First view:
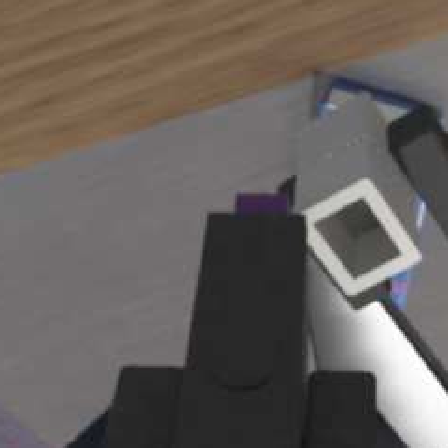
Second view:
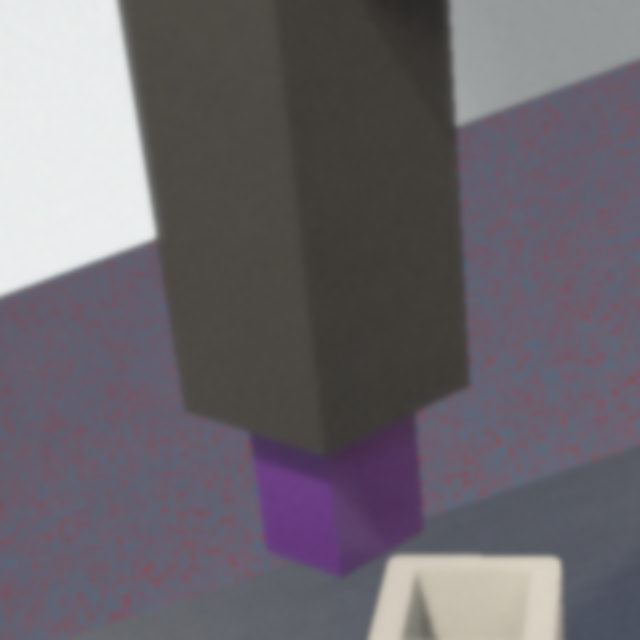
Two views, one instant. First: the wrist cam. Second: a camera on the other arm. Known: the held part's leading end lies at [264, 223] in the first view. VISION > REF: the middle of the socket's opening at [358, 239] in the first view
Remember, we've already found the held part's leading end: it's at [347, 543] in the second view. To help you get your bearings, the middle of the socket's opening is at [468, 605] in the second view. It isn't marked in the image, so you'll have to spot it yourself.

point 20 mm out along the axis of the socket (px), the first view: [358, 334]
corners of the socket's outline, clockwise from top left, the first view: [311, 223], [363, 196], [403, 254], [353, 280]
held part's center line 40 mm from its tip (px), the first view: [246, 436]
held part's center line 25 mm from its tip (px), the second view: [302, 129]
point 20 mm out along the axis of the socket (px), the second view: [442, 274]
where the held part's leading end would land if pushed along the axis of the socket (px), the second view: [347, 546]
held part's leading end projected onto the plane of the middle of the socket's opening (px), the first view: [264, 222]
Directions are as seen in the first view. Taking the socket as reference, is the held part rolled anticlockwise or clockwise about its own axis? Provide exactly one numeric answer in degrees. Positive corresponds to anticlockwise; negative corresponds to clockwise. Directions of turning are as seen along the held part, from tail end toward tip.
-33
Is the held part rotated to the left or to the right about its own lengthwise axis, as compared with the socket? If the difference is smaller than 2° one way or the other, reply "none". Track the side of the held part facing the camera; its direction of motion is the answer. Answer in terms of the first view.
right
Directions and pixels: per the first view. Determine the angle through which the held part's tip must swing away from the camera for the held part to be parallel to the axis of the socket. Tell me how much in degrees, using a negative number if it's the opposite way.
-1
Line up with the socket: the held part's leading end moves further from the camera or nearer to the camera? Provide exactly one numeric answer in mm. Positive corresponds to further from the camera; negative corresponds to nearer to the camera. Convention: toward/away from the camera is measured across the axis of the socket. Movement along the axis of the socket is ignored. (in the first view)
1.3
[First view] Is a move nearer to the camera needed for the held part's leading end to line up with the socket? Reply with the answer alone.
no
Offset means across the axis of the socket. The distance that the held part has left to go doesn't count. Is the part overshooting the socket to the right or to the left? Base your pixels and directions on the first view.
left
